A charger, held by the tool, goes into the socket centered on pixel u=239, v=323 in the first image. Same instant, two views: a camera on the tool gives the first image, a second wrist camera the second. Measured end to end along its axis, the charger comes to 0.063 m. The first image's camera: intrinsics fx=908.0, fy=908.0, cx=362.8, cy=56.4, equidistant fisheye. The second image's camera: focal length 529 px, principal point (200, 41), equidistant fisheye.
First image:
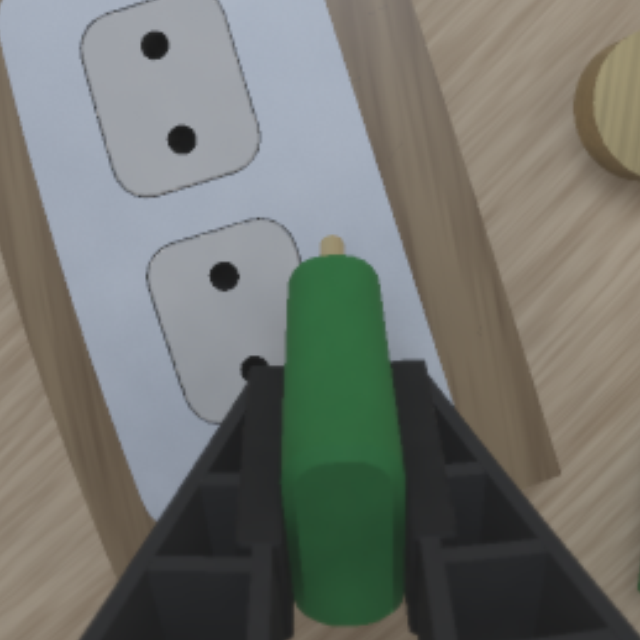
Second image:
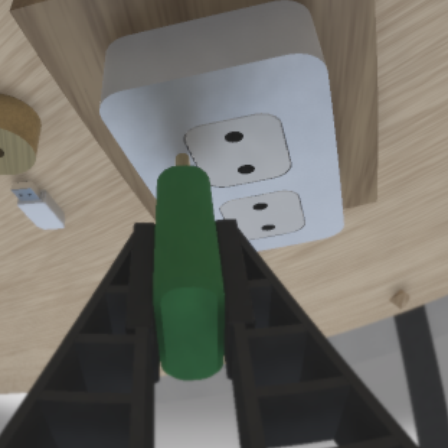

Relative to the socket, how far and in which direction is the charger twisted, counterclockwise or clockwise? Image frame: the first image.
It's twisted 15° clockwise.
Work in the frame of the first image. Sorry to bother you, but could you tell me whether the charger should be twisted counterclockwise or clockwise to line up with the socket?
Counterclockwise
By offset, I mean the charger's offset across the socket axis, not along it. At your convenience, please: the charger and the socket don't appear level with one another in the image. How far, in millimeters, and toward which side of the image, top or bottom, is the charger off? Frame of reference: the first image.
Toward the top, 8 mm
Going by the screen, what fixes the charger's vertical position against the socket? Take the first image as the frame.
Bring it lower
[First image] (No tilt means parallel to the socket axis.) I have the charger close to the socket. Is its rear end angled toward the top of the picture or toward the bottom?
Bottom
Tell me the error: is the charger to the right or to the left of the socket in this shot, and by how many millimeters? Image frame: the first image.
To the right, 18 millimeters
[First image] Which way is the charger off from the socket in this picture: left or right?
right
